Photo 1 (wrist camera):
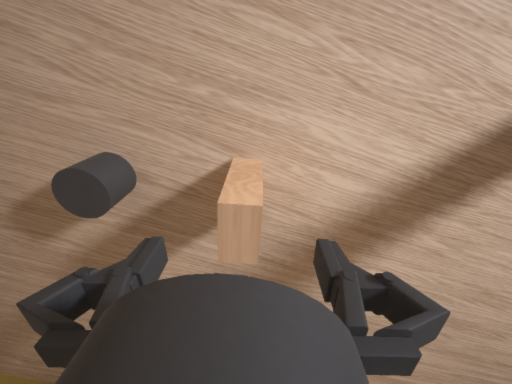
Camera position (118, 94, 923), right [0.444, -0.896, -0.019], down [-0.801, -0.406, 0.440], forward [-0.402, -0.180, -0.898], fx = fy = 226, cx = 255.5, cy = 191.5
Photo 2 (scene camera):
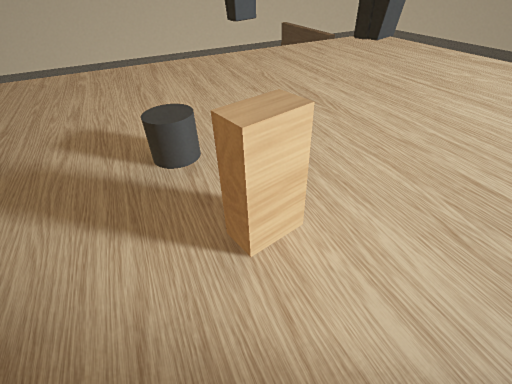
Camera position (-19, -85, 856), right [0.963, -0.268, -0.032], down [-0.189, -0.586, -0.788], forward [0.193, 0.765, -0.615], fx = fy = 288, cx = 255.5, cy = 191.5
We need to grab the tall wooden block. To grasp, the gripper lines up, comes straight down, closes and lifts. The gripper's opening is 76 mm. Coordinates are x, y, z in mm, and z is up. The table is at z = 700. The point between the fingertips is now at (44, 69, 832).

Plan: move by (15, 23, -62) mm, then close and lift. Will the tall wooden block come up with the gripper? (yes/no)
no
